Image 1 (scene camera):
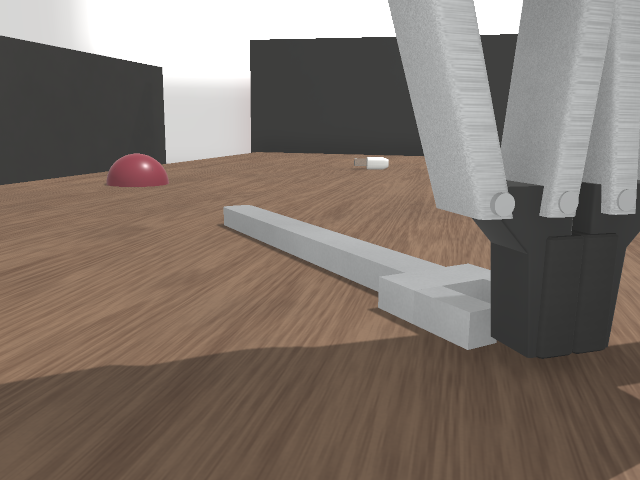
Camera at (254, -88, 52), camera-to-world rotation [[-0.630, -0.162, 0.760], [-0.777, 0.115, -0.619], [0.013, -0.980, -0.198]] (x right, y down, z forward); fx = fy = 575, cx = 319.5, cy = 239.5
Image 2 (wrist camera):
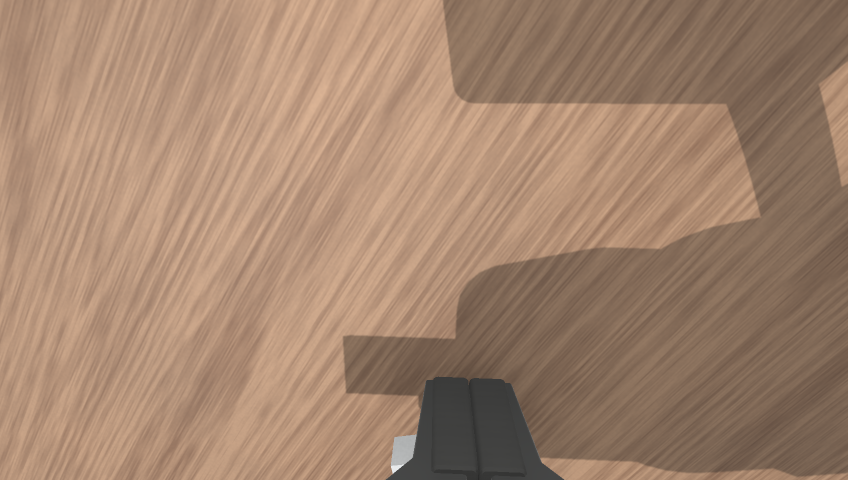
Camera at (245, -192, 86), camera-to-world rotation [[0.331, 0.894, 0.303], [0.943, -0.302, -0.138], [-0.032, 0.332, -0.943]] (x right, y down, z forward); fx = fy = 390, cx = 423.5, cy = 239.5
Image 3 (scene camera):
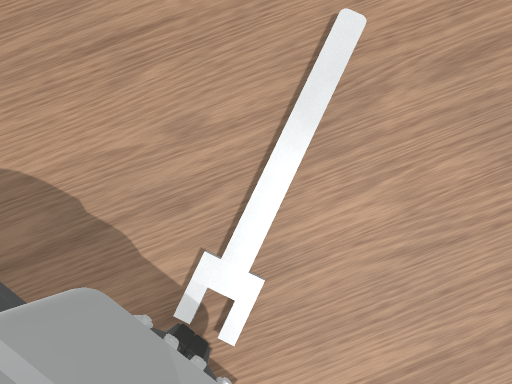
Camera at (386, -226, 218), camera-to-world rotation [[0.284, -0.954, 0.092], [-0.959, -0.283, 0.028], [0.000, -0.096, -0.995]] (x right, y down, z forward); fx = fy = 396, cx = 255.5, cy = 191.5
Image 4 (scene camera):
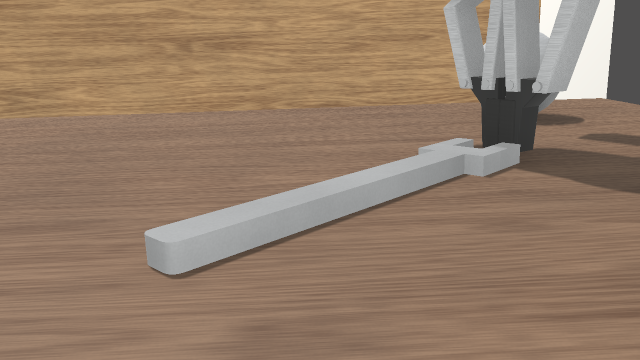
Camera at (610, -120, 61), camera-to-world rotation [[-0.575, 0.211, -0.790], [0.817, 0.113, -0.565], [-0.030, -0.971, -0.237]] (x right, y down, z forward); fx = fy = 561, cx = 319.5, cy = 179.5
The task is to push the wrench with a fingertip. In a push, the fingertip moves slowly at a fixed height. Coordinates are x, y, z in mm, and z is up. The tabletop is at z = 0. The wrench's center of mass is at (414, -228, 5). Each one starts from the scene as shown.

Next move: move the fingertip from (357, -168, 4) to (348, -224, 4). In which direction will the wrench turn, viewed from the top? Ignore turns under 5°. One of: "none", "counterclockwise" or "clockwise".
counterclockwise

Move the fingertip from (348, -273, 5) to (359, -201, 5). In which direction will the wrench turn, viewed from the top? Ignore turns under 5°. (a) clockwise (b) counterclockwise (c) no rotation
a

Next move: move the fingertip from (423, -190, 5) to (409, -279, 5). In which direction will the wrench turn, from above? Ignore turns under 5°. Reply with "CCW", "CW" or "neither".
CW

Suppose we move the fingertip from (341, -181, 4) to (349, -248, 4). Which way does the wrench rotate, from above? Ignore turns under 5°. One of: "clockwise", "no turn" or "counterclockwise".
counterclockwise

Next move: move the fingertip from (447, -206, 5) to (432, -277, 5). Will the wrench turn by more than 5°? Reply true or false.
true
